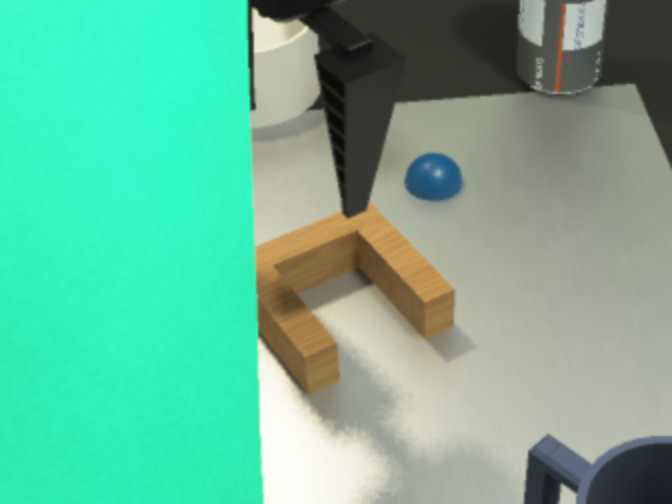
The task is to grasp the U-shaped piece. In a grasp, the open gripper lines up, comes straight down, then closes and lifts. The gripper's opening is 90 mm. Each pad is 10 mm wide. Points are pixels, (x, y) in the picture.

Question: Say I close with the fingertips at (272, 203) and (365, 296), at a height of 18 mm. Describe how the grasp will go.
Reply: It's held firmly, and lifts cleanly.
